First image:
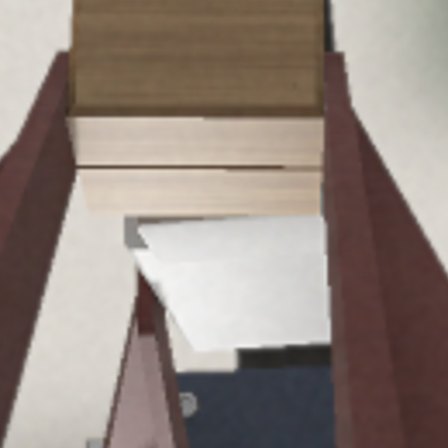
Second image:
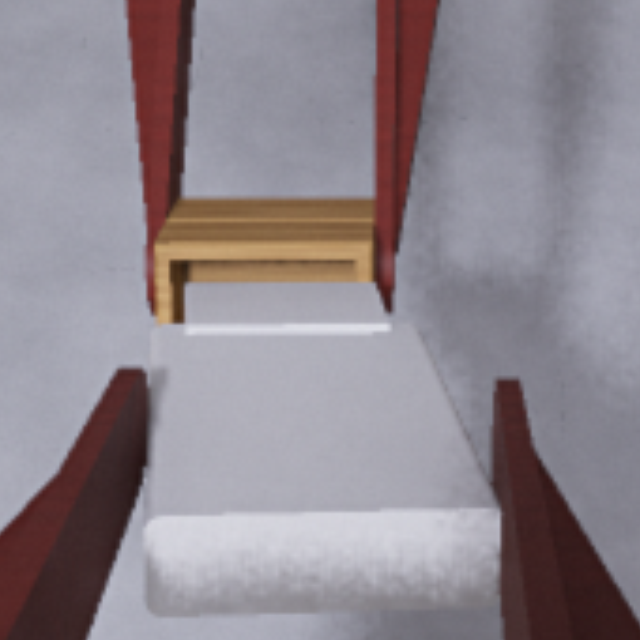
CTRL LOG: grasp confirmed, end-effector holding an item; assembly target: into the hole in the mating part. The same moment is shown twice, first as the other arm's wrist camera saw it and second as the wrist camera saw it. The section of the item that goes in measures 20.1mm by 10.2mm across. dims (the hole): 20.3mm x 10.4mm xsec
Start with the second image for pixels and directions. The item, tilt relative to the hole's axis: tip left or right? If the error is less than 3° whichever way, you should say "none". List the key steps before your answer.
Tip at (279, 325)
50 mm back along its center line: (319, 522)
If it were straight, that would be at (238, 485)
The difference has a component of 87.3 px right
At about 11.98 px/mm, that's 87.3 / 11.98 = 7.3 mm
Its tail end leans asin(7.3 / 50) = 8° that way, so its tip points left
=> Left
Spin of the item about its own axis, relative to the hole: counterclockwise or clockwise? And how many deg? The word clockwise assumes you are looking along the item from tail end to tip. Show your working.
Across its tip, its midline runs from (188, 326) to (368, 325)
Matched to the hole, that would run from (188, 329) to (368, 322)
So it's rolled about 2° clockwise
=> Clockwise, 2°
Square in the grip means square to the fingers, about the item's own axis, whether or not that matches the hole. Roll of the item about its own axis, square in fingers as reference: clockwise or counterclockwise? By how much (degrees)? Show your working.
Across its tip, its midline runs from (188, 326) to (368, 325)
Square in the fingers, that would run from (188, 327) to (368, 324)
So it's rolled about 0°
=> 0°
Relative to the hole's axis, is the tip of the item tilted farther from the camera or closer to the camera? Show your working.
Tip at (279, 325)
50 mm back along its center line: (319, 522)
If it were straight, that would be at (238, 485)
The difference has a component of 17.2 px farther from the camera
At about 11.21 px/mm, that's 17.2 / 11.21 = 1.5 mm
Its tail end leans asin(1.5 / 50) = 2° that way, so its tip points closer to the camera
=> Closer
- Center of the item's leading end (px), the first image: (226, 174)
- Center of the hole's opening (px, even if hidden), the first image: (205, 154)
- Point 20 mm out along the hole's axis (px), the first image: (211, 225)
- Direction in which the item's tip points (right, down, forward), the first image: [-0.12, -0.37, -0.92]
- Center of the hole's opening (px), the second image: (264, 305)
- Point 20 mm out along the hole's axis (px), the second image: (249, 357)
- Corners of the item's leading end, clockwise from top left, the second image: (188, 283), (369, 282), (367, 367), (188, 369)
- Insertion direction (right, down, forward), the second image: [-0.02, -0.30, 0.95]
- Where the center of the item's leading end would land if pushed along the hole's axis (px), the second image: (283, 310)
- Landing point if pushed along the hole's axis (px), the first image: (225, 150)
